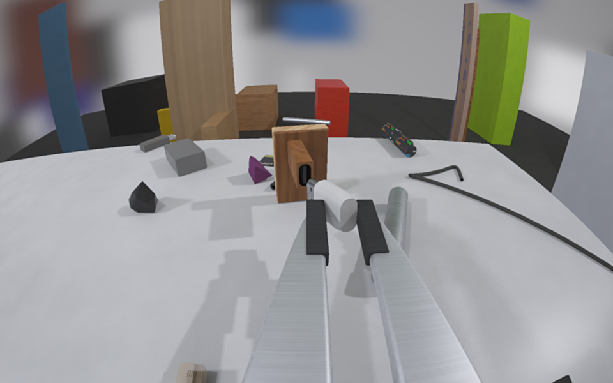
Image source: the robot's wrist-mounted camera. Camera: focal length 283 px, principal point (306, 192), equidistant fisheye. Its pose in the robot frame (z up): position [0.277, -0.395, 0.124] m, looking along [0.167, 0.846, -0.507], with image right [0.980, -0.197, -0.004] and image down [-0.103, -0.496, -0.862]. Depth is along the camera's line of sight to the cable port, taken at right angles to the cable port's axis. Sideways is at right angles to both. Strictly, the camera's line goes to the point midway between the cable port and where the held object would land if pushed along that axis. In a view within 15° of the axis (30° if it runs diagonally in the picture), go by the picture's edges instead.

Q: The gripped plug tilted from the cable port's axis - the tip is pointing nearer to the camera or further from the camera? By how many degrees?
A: 3° further
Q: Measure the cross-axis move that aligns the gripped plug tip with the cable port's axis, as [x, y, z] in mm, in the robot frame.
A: [-1.9, 0.0, 3.6]
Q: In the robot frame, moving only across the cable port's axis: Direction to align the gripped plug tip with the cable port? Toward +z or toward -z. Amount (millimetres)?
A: 3.6 mm +z
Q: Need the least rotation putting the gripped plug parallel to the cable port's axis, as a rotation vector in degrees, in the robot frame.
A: [9, 0, -15]
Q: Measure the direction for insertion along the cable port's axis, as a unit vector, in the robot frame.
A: [0.00, 1.00, 0.00]
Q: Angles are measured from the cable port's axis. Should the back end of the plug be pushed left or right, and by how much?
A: Left, 17°
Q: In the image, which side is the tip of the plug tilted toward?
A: Left
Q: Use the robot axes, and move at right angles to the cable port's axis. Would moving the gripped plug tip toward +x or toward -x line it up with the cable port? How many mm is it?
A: 1.9 mm -x
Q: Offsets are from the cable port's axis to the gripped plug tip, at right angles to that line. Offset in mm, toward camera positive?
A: -4.0 mm
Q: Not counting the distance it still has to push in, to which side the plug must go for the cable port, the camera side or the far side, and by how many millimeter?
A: To the camera side, 4.0 mm.
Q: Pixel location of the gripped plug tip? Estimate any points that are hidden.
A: (312, 190)
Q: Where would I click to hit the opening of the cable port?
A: (305, 175)
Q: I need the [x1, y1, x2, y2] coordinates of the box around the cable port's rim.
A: [298, 164, 311, 186]
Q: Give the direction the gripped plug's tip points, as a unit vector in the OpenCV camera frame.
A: [-0.43, -0.32, 0.84]
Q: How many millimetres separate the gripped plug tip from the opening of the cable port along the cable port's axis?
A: 13.2 mm
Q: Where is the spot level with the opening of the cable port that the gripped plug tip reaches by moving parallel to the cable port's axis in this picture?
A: (308, 180)
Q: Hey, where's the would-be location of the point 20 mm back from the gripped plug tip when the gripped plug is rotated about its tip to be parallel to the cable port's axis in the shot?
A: (320, 208)
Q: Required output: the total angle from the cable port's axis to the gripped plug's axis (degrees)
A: 17
